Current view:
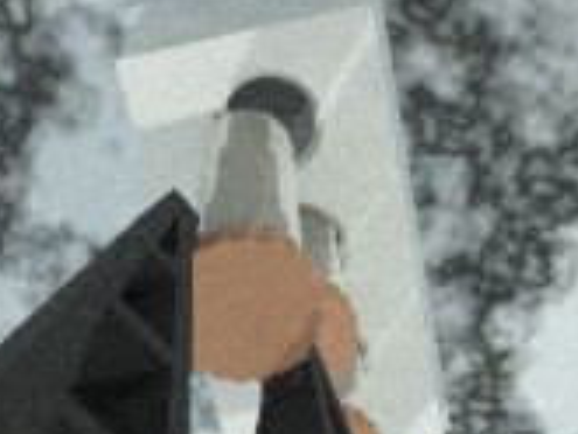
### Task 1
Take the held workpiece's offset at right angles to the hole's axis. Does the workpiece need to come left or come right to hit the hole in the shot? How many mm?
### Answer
Right, 3 mm

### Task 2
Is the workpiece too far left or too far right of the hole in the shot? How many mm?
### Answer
Left, 3 mm

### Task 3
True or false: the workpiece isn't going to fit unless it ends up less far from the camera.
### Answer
True

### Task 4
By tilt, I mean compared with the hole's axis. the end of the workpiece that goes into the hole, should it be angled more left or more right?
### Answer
right
